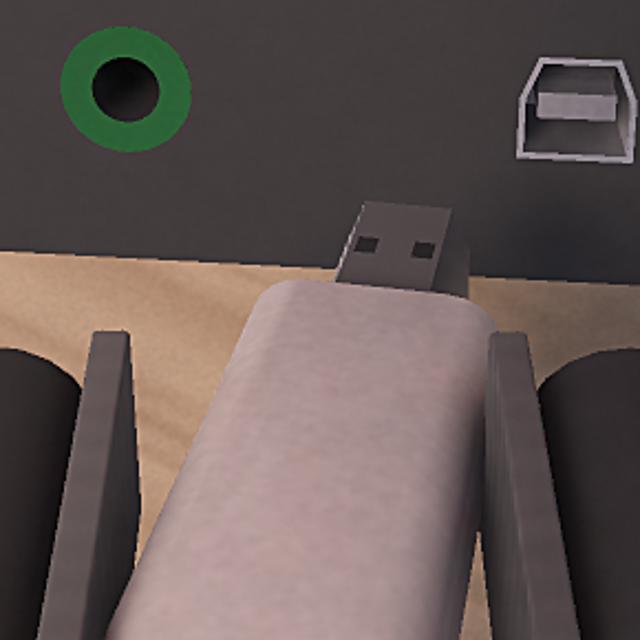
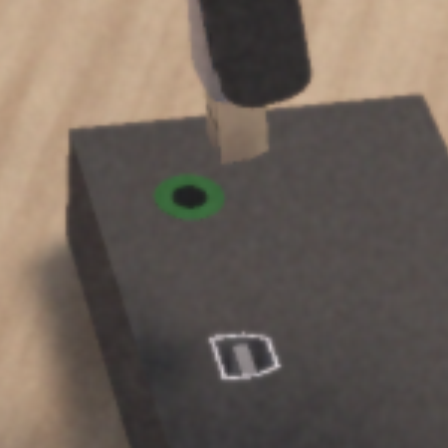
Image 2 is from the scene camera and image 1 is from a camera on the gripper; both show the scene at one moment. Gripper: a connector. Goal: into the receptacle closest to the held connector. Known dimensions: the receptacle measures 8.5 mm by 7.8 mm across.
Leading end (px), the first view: (408, 252)
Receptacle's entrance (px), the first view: (577, 110)
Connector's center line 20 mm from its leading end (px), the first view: (350, 441)
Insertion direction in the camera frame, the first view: [0.09, -0.27, 0.96]
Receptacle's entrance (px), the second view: (245, 355)
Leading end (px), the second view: (239, 147)
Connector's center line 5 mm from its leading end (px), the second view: (237, 117)
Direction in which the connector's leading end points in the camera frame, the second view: [0.09, 0.79, 0.60]
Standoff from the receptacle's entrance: 29.2 mm
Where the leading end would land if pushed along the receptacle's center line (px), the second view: (226, 298)
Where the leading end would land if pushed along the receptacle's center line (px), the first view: (418, 99)

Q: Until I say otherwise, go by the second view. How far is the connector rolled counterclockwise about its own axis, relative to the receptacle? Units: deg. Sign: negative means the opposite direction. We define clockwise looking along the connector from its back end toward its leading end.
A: +1

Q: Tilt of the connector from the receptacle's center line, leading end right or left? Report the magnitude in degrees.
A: 7° right

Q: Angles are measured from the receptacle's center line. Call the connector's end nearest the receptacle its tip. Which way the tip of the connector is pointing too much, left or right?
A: It points too much to the right.

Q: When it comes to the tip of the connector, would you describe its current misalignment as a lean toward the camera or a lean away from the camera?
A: Toward

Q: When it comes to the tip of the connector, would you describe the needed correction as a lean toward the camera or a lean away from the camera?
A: Away

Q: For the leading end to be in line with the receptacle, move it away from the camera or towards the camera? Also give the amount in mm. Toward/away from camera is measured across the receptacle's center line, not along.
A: 12.6 mm towards

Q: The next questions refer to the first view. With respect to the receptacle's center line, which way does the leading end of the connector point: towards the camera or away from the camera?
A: Towards

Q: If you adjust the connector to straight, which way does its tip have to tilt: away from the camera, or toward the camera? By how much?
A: Away from the camera, 5 degrees

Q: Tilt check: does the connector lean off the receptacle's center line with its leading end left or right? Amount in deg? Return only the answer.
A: 8° right
